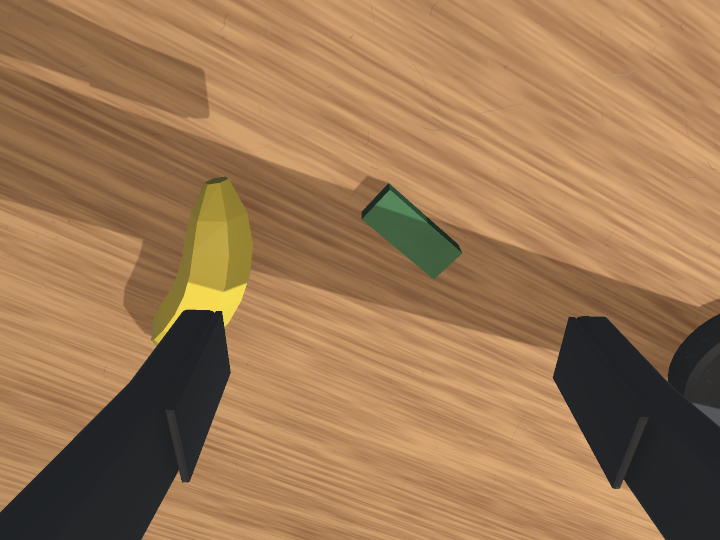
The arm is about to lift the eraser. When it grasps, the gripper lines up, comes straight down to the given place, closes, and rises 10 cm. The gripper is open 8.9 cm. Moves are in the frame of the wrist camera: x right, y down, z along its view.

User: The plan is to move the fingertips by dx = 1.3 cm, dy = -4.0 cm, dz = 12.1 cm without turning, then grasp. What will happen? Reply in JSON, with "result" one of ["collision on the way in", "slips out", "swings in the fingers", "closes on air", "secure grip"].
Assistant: {"result": "secure grip"}

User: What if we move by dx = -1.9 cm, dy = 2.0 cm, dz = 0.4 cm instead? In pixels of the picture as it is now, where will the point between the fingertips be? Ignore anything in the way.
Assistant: (324, 415)

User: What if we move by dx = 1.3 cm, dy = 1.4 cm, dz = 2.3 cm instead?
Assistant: (428, 378)
